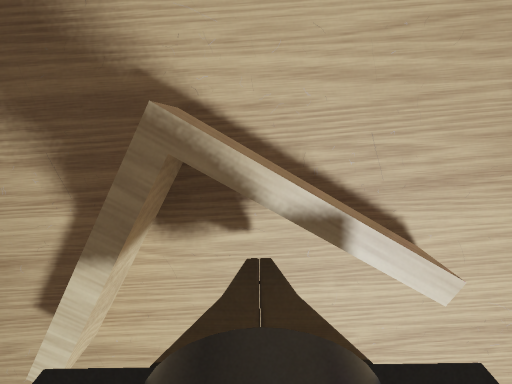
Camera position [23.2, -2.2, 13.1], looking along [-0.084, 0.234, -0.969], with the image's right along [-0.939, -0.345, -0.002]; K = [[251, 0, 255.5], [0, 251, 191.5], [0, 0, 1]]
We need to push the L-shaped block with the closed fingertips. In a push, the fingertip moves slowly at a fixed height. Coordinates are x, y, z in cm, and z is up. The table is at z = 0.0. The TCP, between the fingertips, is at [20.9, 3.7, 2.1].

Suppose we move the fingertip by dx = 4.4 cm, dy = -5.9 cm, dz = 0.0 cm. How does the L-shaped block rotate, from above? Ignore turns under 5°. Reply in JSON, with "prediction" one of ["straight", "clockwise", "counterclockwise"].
{"prediction": "counterclockwise"}

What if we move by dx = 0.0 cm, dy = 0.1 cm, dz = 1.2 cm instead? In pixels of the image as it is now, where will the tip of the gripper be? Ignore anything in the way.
[258, 277]

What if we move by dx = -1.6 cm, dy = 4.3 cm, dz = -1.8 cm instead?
[259, 315]

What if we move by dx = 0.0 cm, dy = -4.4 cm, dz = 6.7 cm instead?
[346, 253]

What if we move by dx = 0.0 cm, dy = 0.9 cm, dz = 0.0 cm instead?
[252, 277]

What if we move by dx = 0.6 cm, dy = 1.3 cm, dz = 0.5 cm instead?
[239, 286]
